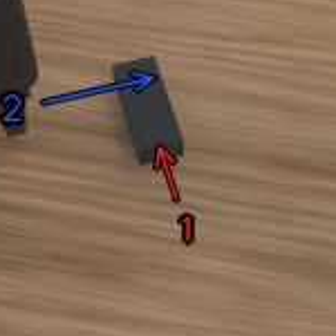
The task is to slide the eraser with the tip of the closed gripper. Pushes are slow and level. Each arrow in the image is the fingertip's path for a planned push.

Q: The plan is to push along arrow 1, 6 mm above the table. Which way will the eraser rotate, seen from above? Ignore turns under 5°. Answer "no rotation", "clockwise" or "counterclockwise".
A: no rotation
